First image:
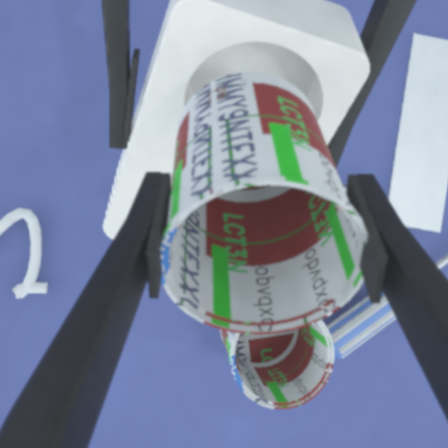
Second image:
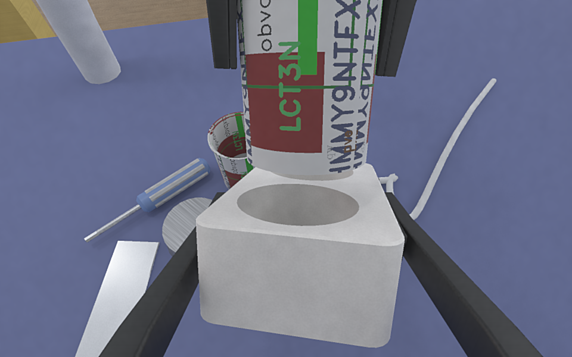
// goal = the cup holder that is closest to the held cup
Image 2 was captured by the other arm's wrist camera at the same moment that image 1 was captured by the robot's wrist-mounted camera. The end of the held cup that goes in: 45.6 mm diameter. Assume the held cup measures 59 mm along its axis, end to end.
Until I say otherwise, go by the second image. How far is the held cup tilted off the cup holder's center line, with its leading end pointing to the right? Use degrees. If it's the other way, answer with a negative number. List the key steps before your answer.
Leading end at (306, 156)
50 mm back along its center line: (308, 13)
If it were straight, that would be at (313, 15)
The difference has a component of 5.2 px to the left
At about 2.93 px/mm, that's 5.2 / 2.93 = 1.8 mm
Its tail end leans asin(1.8 / 50) = 2° that way, so its leading end points to the right
So: +2

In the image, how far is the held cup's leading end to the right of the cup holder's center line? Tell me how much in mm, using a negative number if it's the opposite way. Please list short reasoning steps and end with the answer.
Leading end at (306, 156), cup holder at (297, 200)
Gap along the axis ≈ 18.0 mm
Pushed straight in, it lands at (303, 200)
Its miss has a component of 6.1 px to the right
Scale that way ≈ 2.48 px/mm
Offset = 6.1 / 2.48 = 2.5 mm
So: +2.5

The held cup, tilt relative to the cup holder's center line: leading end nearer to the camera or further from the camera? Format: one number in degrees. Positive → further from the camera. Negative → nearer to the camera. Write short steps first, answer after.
If it were straight, the held cup would be seen about 79° from end-on
It's seen about 75° from end-on
Its tail end leans 79 - 75 = 4° nearer to the camera, so its leading end points further from the camera
So: +4

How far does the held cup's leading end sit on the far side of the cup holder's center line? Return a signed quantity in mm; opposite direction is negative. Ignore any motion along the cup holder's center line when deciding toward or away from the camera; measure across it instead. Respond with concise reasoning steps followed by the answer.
The second image: leading end at (306, 156), cup holder at (297, 200)
The first image: leading end at (246, 135), cup holder at (252, 105)
Let g be the gap along the axis, d the offset away from the second image's camera, and s the offset to the right in the second image
s ≈ 2.5 mm
In the second image it looks 17.3 mm out along the axis: 0.94 g + 0.34 d = 17.3
In the first image it looks 9.7 mm out along the axis: 0.53 g + 0.8 d - 0.26 s = 9.7
Solving: g = 18.1 mm, d = 1.0 mm
So: +1.0

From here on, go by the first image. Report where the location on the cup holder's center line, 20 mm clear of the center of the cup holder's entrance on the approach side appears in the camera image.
(254, 138)

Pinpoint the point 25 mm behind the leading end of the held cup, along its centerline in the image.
(252, 181)

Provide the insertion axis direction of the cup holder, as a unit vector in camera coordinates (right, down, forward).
[0.05, -0.61, 0.79]

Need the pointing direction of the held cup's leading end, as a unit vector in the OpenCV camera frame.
[0.00, -0.57, 0.82]

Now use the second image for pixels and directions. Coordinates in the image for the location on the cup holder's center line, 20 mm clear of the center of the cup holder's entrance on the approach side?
(300, 152)

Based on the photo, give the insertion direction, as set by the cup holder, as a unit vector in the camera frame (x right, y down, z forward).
[-0.03, 0.96, 0.27]

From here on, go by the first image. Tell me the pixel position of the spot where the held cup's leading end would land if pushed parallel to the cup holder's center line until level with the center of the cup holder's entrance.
(245, 105)
